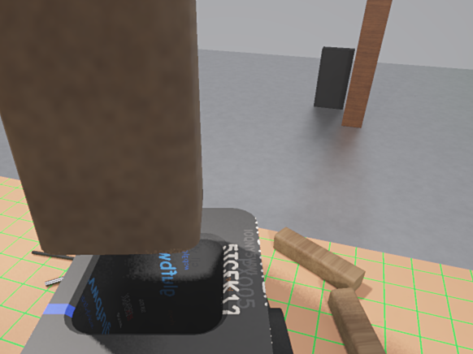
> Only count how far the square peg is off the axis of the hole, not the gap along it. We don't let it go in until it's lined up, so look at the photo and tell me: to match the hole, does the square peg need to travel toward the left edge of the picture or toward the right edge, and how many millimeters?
Toward the right edge, 2.4 mm

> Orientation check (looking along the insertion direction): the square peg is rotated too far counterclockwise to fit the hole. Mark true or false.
True

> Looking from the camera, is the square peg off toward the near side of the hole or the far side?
Far side

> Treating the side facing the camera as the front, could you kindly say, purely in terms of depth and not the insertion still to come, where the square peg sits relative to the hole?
Behind it

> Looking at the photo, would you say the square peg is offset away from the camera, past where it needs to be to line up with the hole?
Yes

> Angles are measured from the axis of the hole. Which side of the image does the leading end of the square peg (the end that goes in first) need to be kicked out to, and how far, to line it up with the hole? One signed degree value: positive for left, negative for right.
-1.7°

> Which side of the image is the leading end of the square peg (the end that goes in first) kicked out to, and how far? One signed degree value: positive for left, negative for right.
1.7°

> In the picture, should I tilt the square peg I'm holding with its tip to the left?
No

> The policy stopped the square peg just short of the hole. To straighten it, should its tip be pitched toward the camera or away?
Its tip should be pitched away from the camera.

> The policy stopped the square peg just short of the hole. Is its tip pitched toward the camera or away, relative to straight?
Its tip is pitched toward the camera.

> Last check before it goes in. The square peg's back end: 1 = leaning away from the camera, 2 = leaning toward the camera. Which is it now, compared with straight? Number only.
1
